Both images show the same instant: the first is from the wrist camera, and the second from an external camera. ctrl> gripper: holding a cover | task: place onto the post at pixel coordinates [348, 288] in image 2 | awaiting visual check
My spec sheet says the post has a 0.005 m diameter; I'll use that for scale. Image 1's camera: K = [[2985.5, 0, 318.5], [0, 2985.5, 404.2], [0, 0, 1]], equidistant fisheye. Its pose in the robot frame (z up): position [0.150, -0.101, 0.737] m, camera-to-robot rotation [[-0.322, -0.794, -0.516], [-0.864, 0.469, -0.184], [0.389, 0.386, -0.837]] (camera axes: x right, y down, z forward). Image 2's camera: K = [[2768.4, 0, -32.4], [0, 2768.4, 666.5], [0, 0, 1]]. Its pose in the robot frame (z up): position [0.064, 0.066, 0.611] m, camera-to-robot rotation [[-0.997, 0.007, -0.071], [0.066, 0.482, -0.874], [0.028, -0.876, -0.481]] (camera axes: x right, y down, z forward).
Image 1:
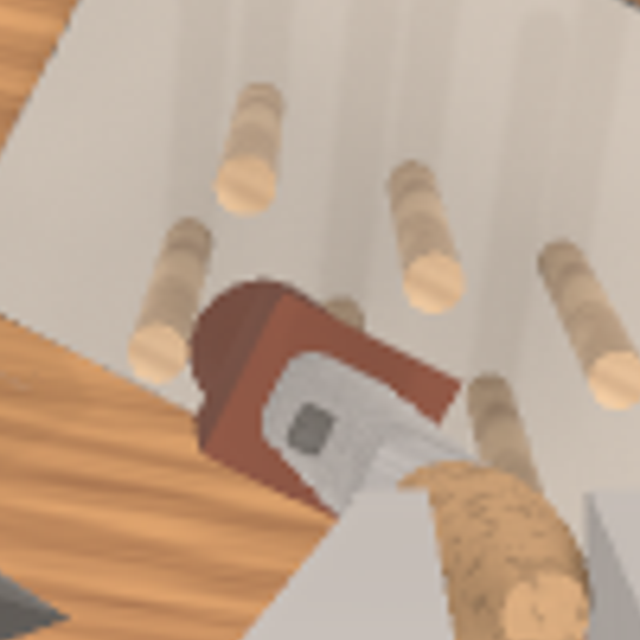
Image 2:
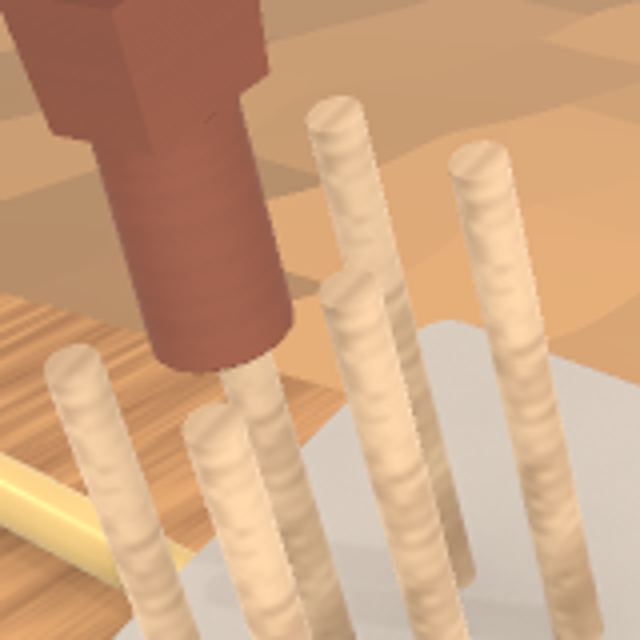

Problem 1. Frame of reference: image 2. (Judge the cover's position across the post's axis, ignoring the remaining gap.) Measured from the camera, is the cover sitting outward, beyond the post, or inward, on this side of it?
Inward
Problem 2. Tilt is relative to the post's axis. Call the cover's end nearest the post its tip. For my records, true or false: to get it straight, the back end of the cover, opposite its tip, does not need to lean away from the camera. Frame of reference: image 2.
True
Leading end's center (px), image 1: (260, 350)
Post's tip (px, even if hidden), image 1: (344, 449)
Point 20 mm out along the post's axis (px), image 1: (346, 506)
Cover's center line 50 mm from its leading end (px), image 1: (375, 457)
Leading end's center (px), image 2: (223, 333)
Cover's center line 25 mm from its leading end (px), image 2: (148, 61)
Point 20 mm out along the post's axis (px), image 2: (297, 96)
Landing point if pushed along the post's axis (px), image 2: (228, 350)
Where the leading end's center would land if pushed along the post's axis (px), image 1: (260, 346)
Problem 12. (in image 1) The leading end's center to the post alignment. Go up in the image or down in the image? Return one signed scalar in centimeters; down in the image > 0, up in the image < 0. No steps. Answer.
0.88
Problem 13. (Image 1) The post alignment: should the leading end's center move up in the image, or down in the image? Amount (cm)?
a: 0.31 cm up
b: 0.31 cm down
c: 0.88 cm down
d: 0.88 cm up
c
